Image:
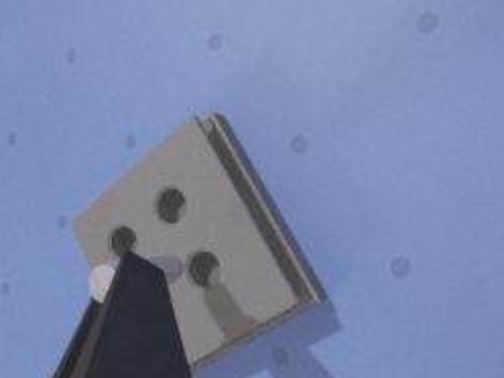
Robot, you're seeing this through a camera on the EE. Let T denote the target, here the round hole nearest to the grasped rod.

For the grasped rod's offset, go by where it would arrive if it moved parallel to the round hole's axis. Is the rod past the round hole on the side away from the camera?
Yes
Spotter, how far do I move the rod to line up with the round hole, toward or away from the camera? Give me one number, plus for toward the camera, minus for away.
+2 mm
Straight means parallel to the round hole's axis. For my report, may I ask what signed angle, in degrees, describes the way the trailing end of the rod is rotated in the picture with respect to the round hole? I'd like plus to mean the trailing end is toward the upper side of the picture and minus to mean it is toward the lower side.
-3°
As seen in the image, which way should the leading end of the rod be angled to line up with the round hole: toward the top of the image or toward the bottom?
bottom
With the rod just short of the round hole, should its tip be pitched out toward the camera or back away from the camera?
Out toward the camera
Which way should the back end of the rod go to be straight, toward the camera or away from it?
Away from the camera, by 4°.
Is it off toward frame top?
Yes
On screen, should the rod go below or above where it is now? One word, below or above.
below
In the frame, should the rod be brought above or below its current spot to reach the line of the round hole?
Below
